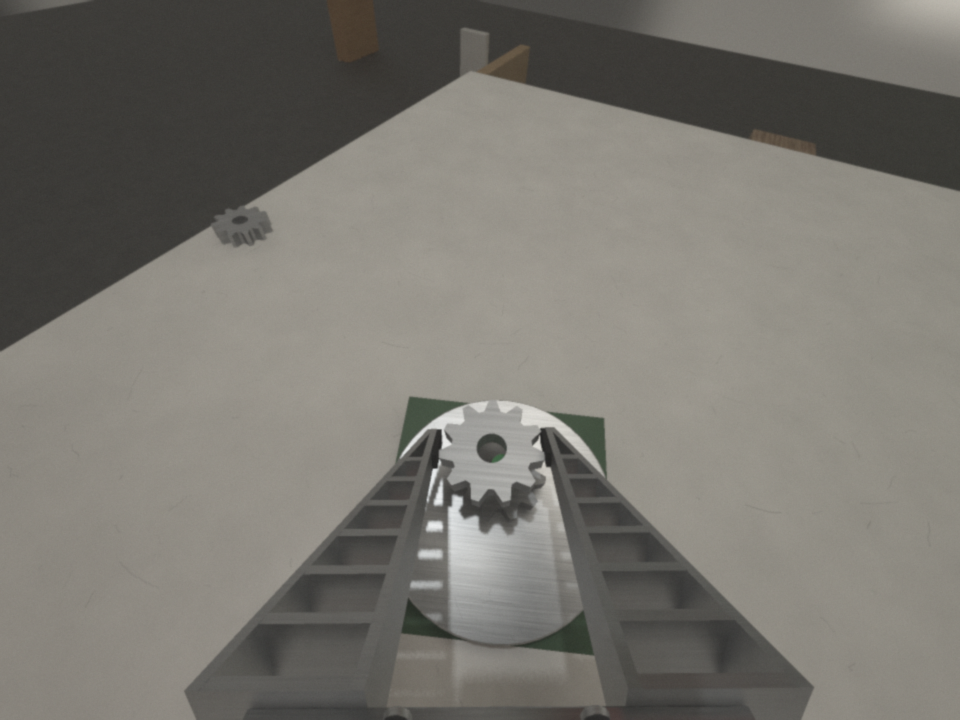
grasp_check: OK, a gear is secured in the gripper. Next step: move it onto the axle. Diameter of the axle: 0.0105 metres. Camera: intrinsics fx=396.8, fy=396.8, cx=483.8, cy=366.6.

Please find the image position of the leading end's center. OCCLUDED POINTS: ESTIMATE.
[491, 456]
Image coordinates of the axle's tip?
[502, 464]
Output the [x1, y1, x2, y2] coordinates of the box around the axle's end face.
[495, 456, 510, 472]
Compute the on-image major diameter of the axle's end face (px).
16
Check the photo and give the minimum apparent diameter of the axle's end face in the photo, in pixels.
15
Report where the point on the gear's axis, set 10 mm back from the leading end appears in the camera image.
[491, 449]
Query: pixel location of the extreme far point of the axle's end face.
[504, 456]
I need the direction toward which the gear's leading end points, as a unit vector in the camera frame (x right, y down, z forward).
[0.02, 0.50, 0.87]
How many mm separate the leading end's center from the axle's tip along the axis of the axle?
6 mm
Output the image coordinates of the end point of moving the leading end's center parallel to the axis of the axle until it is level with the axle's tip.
[491, 459]
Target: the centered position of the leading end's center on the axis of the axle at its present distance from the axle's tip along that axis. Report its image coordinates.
[503, 461]
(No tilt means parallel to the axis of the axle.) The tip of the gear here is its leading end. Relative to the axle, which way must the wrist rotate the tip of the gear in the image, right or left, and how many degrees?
Left, 4.1 degrees
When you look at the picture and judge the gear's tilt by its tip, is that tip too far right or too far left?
The tip is too far right.
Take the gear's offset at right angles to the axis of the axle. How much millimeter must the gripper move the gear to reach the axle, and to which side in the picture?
6 mm to the right
